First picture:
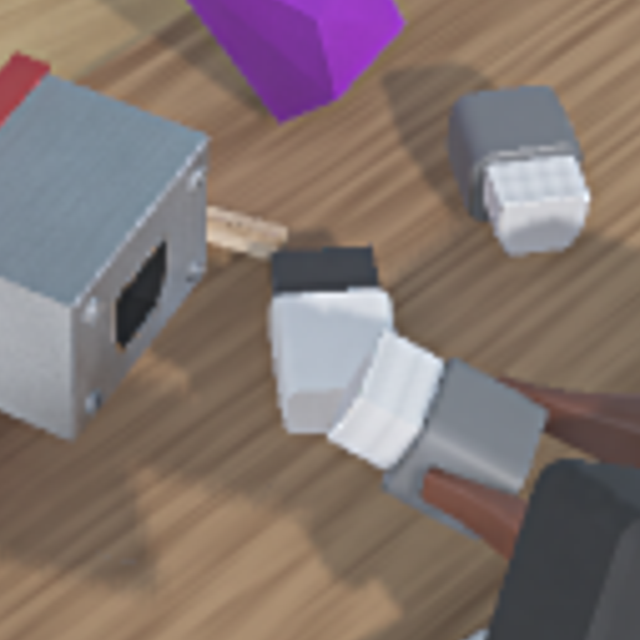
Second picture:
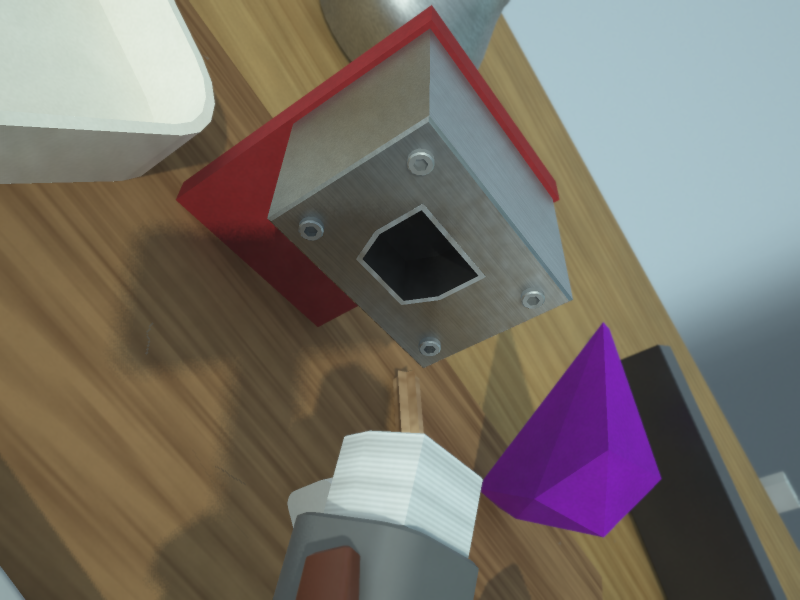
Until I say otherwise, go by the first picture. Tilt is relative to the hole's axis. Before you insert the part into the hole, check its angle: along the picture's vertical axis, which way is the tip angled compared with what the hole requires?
Up
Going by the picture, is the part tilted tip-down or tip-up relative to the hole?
tip-up
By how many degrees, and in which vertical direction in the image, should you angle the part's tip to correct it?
6° down
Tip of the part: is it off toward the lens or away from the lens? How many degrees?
Toward the lens, 22°
